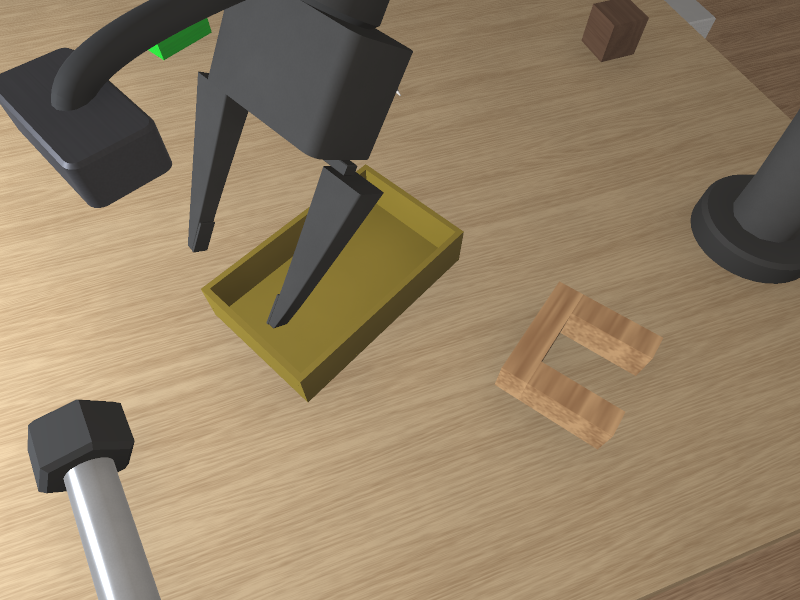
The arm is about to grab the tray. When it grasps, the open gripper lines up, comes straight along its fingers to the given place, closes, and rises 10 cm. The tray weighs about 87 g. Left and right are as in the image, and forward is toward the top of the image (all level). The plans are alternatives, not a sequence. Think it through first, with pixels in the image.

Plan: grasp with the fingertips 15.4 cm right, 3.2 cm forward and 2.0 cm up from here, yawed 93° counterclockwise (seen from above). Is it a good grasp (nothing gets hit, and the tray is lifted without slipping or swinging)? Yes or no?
Open fingertips: (430, 265) and (501, 196)
Their height above the table: 3.9 cm
Way in: clear.
Between the pads: nothing. They close 0.5 cm to the side of it.
Answer: No

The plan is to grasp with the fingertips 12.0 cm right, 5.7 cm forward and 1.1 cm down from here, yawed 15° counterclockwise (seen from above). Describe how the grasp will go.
Open fingertips: (369, 209) and (462, 250)
Their height above the table: 0.7 cm
Way in: a finger hits the tray at (372, 168).
Answer: A finger hits the tray on the way in.

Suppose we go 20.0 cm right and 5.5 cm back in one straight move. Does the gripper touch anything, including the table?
Path of the gripper's tip: (235, 285) to (548, 363)
Height above the table: 1.9 cm to 1.9 cm
After 3.7 cm, a finger hits the tray at (358, 320).
Answer: Yes.

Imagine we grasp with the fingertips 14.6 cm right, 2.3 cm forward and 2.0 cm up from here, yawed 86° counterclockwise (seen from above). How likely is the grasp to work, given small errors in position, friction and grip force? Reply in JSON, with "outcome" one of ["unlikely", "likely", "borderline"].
Open fingertips: (413, 272) and (497, 209)
Their height above the table: 3.9 cm
Way in: clear.
Between the pads: nothing. They close 0.4 cm short of it.
Answer: {"outcome": "unlikely"}

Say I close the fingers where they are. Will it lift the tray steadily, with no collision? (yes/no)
Open fingertips: (200, 251) and (272, 321)
Their height above the table: 1.9 cm
Way in: clear.
The fingers overlap it by 2.1 cm from their tips.
Width at the pads: 0.4 cm
Once gripped, the pads press on it head-on.
Weight: about 87 g
Center of mass: (340, 277)
The pads can hold that.
Answer: yes
